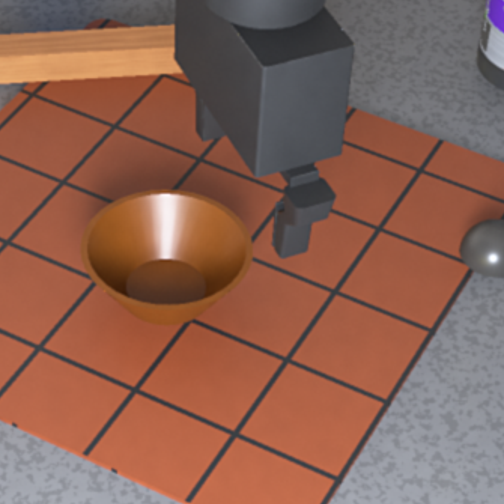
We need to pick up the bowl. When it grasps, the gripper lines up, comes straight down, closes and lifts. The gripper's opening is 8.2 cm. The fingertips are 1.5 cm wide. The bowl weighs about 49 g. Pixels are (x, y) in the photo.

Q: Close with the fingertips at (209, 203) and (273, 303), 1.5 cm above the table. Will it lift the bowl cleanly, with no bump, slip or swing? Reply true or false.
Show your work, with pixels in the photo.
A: Way in: clear.
The fingers overlap it by 1.8 cm from their tips.
They meet a corner or a slope.
That's too steep for friction to hold.
Answer: false
